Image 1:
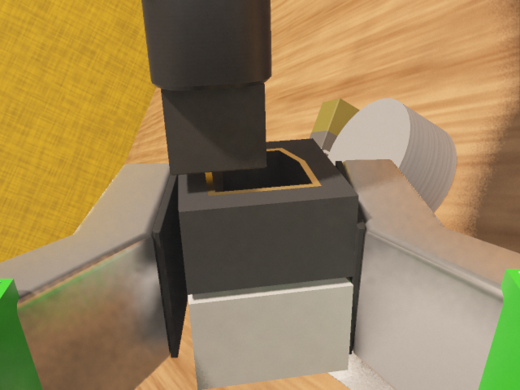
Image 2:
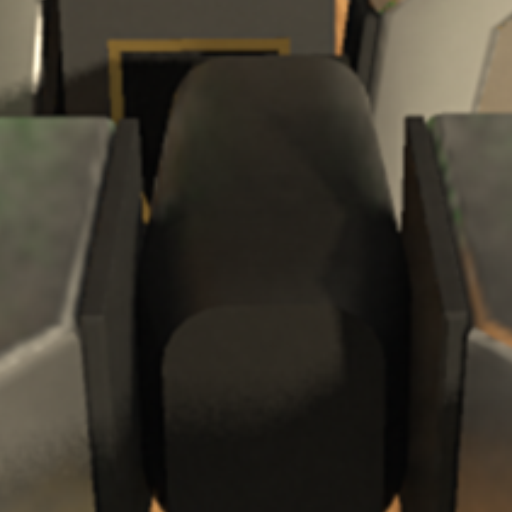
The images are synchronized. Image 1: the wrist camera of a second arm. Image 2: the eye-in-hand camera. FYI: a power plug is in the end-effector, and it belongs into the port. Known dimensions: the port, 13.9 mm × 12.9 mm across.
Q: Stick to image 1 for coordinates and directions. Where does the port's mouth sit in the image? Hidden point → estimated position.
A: [256, 168]
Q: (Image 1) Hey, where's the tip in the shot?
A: [215, 154]
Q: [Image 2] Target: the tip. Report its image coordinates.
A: [271, 133]
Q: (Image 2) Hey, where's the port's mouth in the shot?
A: [201, 132]
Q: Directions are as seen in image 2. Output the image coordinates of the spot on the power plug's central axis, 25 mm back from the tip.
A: [272, 247]
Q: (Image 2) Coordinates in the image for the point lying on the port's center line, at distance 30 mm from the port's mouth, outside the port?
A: [182, 270]
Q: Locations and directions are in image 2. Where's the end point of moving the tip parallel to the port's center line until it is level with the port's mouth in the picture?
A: [271, 123]
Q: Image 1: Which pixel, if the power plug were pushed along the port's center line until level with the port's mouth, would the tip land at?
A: [216, 174]
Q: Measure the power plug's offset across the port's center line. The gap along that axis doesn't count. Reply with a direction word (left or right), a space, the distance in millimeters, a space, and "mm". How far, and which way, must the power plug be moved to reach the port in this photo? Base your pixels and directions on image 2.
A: left 5.7 mm
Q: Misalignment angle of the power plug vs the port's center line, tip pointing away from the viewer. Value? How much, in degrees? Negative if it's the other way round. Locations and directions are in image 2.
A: 0
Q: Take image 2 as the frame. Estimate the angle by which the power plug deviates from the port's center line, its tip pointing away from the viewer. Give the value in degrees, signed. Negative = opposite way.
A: 0
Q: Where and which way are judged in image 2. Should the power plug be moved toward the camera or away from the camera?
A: away from the camera
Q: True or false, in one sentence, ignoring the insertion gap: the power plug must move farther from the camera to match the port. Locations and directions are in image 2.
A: True, it must move farther from the camera.
